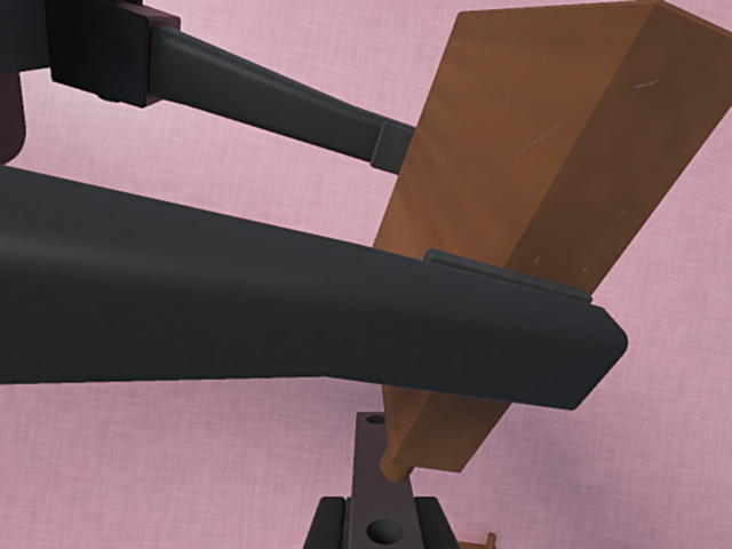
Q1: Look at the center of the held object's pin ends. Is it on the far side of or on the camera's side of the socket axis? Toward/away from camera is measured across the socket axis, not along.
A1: far side

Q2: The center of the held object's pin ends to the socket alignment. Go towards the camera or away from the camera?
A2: towards

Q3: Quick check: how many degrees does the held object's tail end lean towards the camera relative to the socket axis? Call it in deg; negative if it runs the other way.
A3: 28

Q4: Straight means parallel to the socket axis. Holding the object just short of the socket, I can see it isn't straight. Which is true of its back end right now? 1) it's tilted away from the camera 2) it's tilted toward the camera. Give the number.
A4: 2

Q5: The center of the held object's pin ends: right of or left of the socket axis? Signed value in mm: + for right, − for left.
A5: 0

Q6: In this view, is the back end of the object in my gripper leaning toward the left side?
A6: No

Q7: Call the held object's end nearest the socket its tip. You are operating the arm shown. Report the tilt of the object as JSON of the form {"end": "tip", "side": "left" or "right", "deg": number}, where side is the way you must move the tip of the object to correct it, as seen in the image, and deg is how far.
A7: {"end": "tip", "side": "right", "deg": 19}

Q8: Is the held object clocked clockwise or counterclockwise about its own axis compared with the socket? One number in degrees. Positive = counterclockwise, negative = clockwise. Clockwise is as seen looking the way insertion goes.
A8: 8

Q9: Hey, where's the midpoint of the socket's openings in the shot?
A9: [380, 461]

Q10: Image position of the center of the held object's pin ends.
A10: [382, 376]

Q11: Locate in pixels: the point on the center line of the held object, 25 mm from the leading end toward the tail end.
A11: [432, 269]

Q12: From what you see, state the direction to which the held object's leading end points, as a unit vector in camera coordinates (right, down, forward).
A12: [-0.30, 0.81, 0.50]

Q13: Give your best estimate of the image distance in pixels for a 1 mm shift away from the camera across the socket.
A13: 2.8

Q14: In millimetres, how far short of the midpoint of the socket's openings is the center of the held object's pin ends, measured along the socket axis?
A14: 15 mm

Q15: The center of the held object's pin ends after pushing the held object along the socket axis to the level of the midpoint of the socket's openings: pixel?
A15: [382, 451]
